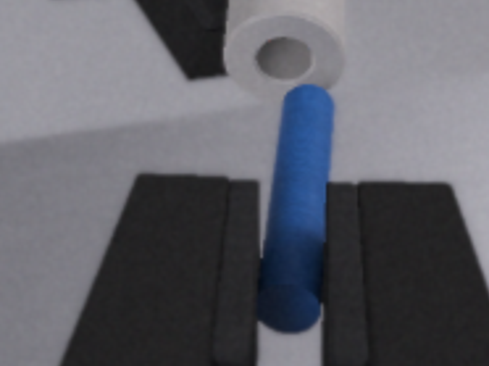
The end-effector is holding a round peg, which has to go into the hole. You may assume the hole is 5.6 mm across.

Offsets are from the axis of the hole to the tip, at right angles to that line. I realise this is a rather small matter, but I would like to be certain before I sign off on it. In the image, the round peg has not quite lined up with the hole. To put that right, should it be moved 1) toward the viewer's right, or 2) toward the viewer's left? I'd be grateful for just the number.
2
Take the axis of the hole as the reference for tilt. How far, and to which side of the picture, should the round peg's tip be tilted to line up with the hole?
3° to the left
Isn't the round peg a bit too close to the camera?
No
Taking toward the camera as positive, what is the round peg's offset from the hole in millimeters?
-2 mm
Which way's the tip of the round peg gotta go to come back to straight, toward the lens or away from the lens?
Toward
